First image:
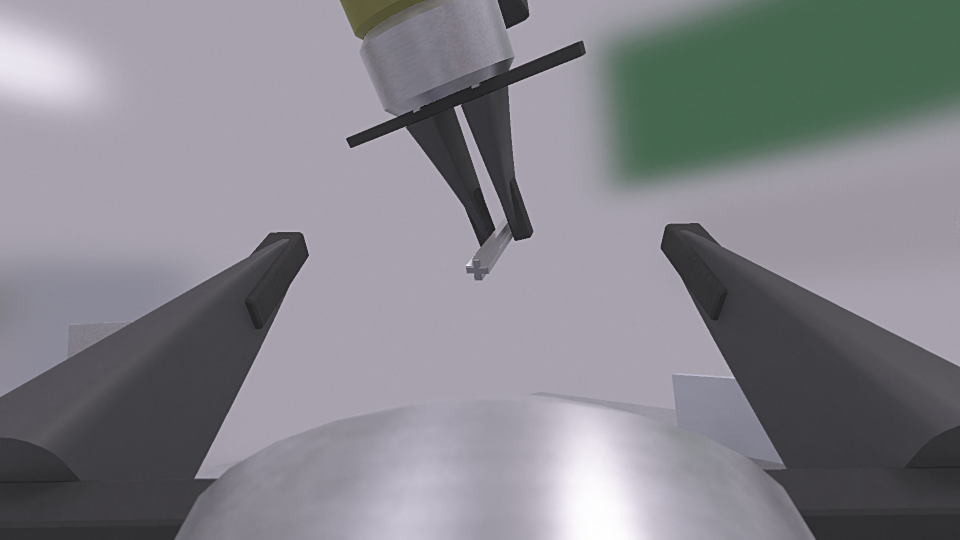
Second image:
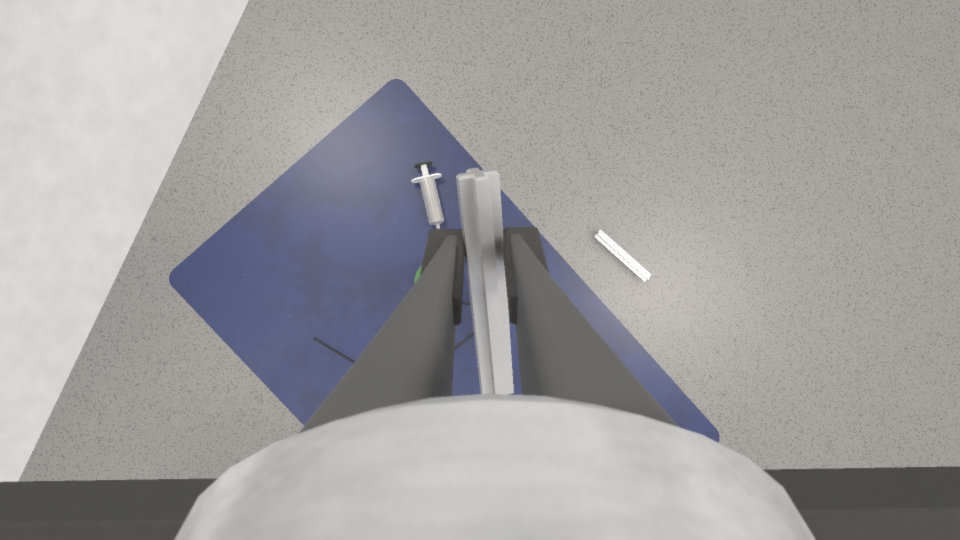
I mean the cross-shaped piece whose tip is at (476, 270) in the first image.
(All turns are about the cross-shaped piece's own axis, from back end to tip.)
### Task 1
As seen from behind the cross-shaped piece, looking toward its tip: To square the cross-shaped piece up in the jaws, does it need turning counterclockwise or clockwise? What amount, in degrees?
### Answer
clockwise, 14°
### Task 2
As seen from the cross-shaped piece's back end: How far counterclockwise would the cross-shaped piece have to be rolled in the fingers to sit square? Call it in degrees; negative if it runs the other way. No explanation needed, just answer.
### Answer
-14
